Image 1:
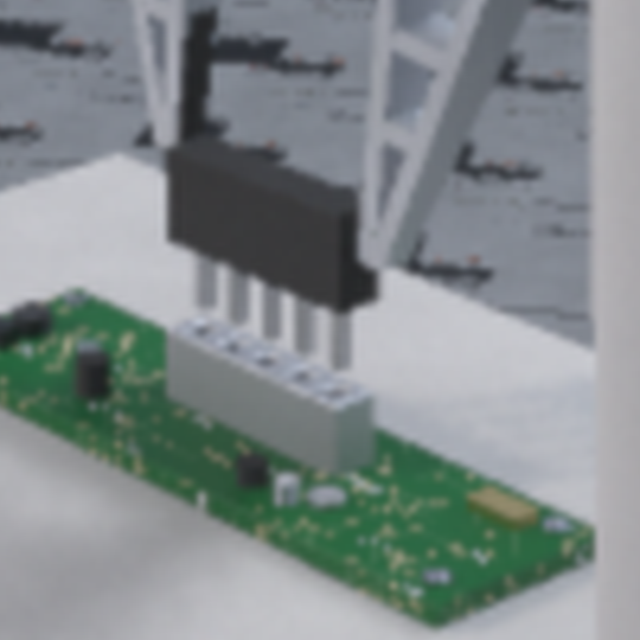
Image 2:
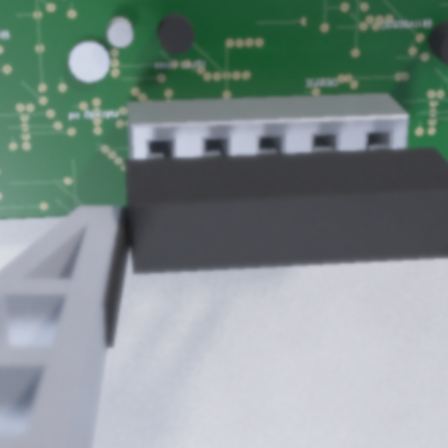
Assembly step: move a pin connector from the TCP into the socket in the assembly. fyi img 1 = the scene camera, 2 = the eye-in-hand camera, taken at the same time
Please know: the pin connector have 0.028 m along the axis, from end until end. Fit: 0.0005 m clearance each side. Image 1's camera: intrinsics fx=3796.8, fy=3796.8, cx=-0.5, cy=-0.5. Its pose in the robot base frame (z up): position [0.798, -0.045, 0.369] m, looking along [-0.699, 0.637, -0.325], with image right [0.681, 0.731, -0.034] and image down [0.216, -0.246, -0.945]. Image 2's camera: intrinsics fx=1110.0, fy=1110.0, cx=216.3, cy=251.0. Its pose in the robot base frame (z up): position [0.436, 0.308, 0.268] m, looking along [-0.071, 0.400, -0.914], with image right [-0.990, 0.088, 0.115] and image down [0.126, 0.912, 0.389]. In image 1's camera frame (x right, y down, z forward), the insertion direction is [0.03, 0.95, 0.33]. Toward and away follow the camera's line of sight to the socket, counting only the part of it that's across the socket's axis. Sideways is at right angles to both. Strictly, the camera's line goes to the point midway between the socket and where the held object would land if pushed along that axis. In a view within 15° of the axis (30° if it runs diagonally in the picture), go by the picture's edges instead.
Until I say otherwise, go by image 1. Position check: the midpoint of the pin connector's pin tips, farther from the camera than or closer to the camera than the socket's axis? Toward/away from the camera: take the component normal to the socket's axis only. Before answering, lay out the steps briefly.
Image 1: leading end at (272, 337), socket at (267, 358)
Image 2: leading end at (267, 157), socket at (271, 148)
Let g be the gap along the axis, d the offset away from image 1's camera, and s the offset to the right in image 1
s ≈ 0.8 mm
In image 1 it looks 3.3 mm out along the axis: 0.91 g + 0.41 d = 3.3
In image 2 it looks 0.8 mm out along the axis: 0.34 g + 0.88 d + 0.34 s = 0.8
Solving: g = 4.1 mm, d = -1.0 mm
=> Closer
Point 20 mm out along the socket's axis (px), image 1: (266, 243)
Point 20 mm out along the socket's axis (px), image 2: (295, 196)
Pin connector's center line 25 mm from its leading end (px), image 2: (299, 222)
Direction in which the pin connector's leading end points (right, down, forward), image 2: [-0.12, -0.39, 0.91]
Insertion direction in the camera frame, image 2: [-0.11, -0.39, 0.91]
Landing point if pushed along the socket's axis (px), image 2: (262, 148)
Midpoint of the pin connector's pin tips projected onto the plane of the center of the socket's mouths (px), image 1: (272, 361)
